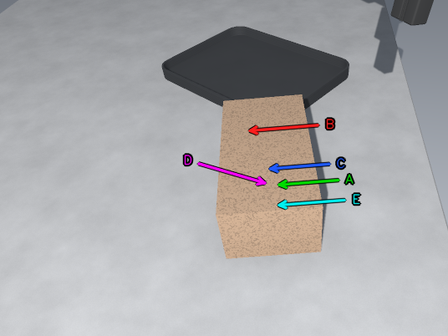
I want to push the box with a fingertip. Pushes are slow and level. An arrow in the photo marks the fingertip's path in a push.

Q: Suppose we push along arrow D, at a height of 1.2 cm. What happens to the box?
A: It slides along with almost no turn.

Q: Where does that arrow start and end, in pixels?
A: From (199, 163) to (264, 182)
